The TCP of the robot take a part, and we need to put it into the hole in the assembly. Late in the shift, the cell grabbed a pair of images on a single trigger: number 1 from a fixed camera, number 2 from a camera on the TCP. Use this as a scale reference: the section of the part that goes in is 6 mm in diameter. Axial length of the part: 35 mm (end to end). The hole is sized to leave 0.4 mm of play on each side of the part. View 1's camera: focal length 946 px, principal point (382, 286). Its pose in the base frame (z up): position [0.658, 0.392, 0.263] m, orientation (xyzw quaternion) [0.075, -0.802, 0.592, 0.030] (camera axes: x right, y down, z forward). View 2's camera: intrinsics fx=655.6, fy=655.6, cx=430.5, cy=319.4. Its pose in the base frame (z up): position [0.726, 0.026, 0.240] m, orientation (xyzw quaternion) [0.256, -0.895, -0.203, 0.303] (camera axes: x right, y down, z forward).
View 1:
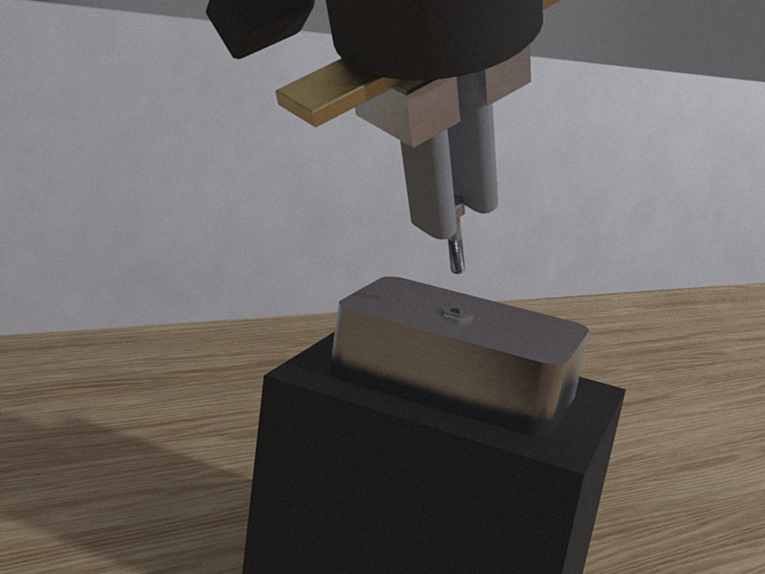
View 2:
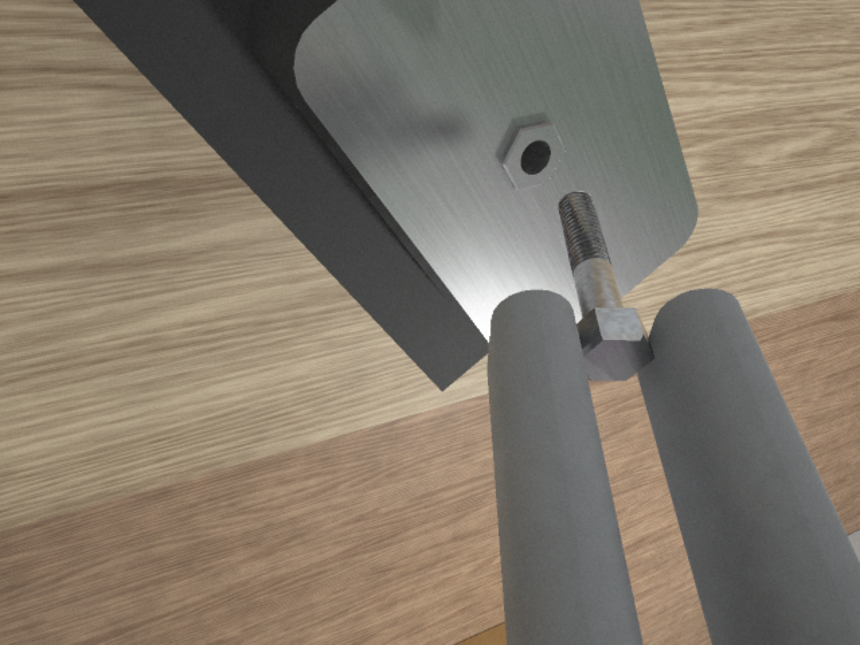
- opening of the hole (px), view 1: (457, 310)
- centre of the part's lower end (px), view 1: (457, 270)
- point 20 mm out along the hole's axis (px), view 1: (465, 265)
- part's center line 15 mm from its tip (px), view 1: (455, 241)
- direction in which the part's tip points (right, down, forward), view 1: [0.13, 0.75, 0.65]
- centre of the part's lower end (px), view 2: (575, 203)
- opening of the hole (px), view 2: (535, 157)
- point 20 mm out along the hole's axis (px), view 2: (601, 197)
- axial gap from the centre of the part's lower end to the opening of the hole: 18.5 mm
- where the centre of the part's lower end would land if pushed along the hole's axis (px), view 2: (516, 165)
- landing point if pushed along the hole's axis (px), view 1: (450, 312)
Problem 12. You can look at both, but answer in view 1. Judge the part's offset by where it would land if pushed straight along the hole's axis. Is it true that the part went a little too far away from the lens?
No
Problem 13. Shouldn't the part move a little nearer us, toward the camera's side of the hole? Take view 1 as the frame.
No
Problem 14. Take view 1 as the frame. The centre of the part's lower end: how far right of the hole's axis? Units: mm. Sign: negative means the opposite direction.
-2.5
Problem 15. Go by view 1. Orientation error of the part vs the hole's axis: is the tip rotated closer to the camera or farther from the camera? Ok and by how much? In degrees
farther, 26 degrees
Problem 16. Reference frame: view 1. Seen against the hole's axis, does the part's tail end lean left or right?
left
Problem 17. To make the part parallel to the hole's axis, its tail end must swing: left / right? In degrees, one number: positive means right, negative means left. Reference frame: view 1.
11
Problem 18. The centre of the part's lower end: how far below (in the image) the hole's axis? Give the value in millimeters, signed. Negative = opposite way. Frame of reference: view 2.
3.1
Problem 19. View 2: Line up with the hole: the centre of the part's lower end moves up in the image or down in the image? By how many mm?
up, 3.1 mm
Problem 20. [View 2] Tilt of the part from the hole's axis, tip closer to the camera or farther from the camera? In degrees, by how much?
farther, 16 degrees
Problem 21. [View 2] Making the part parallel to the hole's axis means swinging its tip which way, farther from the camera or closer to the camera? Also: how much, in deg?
closer, 16 degrees
